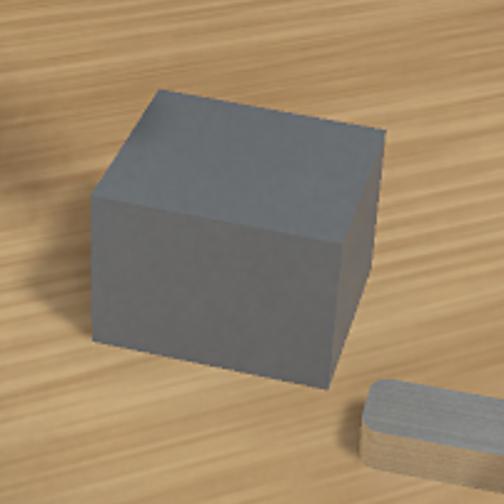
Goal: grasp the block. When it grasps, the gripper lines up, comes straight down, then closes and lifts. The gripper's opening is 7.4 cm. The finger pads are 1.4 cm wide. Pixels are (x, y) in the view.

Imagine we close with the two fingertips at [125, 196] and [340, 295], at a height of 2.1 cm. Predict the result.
A finger hits the block on the way in.
